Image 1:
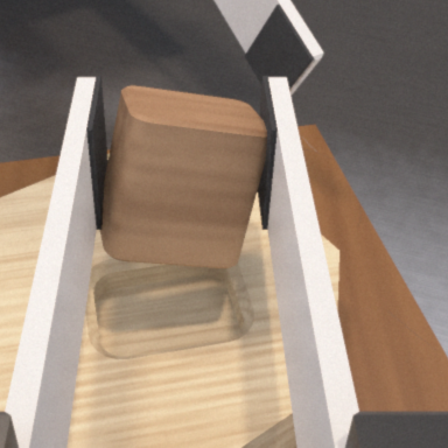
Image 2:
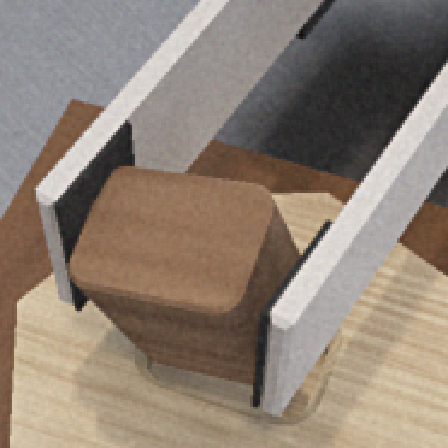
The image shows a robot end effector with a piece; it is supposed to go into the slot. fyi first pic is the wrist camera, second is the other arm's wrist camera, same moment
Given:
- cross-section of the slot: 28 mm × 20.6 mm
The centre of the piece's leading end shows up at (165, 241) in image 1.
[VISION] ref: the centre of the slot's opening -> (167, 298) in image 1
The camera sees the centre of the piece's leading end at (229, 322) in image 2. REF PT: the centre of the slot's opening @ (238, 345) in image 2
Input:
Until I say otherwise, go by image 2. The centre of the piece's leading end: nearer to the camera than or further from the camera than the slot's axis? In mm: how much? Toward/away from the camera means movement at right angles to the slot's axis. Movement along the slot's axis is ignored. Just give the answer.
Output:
Nearer, 3.8 mm
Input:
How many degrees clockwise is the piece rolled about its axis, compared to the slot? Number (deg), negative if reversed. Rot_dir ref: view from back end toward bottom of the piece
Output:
1
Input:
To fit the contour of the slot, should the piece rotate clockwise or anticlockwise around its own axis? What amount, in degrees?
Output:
Anticlockwise, 1°
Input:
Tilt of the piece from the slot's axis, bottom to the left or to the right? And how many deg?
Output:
Right, 19°
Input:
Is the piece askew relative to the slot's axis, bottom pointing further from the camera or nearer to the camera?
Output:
Further
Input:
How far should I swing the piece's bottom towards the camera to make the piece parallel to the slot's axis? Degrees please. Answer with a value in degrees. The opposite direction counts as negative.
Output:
11
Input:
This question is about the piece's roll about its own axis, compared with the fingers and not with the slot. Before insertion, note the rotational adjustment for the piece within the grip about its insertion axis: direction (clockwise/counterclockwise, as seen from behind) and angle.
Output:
Clockwise, 12°
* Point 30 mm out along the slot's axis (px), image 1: (165, 185)
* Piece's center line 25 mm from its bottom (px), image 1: (193, 119)
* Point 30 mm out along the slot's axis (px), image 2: (249, 223)
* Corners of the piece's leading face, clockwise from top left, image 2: (178, 260), (320, 286), (285, 389), (142, 356)
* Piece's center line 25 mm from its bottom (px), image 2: (172, 243)
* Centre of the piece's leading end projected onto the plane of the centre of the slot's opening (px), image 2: (226, 363)
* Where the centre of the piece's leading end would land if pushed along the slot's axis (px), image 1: (166, 281)
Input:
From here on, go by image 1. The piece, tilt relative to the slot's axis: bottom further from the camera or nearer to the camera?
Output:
Nearer
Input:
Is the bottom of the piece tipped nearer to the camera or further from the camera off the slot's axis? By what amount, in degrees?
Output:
Nearer, 18°
